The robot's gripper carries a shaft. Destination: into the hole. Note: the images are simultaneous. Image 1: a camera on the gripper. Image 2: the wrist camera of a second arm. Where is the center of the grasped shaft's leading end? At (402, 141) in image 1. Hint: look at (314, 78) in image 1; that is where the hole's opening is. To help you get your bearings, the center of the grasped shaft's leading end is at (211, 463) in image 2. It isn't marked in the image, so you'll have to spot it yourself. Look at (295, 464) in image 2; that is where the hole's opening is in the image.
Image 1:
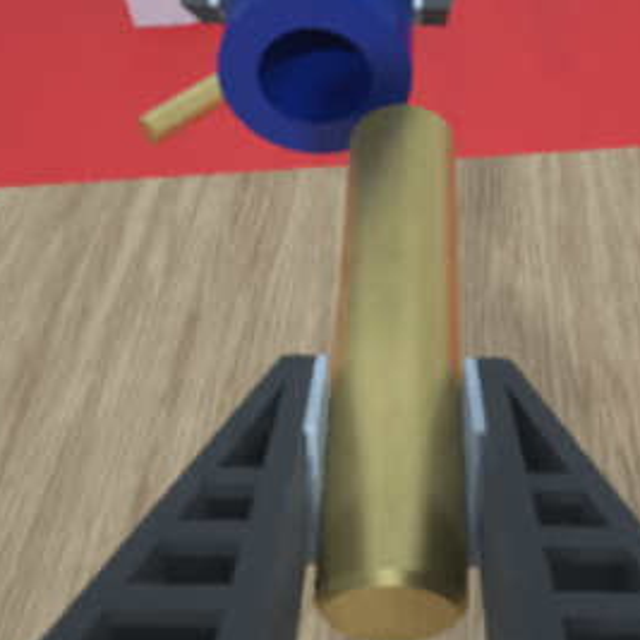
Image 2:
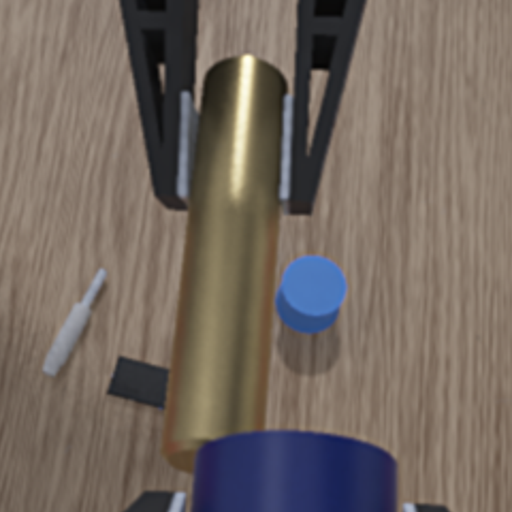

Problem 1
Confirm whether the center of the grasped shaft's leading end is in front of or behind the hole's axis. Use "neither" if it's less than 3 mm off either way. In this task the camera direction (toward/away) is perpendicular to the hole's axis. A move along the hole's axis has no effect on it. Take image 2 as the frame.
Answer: Behind
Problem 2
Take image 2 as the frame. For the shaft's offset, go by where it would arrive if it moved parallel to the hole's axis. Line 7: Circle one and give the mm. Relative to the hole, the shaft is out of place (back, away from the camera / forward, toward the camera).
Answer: Back, away from the camera, 10.9 mm
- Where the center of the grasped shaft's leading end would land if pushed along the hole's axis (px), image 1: (402, 131)
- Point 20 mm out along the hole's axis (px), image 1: (305, 160)
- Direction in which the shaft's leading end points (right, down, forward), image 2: [-0.06, 0.92, -0.38]
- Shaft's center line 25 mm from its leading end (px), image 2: (223, 327)
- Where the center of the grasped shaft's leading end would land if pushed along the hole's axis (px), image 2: (209, 479)
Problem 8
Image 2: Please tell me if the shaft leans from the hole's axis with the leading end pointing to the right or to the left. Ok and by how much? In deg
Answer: 1 degree left
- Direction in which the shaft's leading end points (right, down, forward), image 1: [0.03, -0.73, 0.68]
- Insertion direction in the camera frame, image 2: [-0.05, 0.93, -0.36]
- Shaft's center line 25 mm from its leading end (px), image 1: (399, 254)
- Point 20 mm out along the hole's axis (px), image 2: (301, 343)
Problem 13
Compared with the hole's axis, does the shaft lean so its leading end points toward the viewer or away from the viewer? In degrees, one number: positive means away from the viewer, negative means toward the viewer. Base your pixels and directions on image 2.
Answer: -1
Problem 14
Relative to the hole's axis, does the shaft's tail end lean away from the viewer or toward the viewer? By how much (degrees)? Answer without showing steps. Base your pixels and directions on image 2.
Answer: 1 degree away
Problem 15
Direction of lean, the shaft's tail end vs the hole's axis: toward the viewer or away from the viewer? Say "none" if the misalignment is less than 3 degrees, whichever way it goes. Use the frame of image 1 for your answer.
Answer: none
